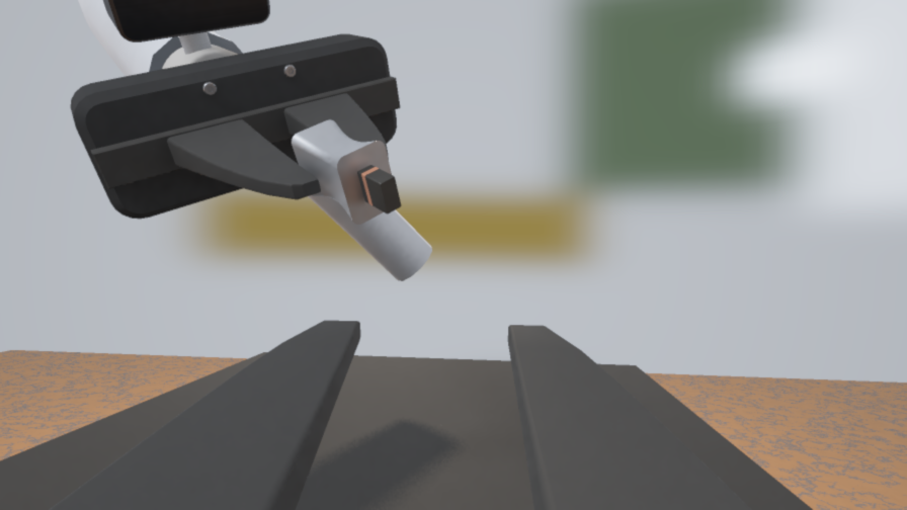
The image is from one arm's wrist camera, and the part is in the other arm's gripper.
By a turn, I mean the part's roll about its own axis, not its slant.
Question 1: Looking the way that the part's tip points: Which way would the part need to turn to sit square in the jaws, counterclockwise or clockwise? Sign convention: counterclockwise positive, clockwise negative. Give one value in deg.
5
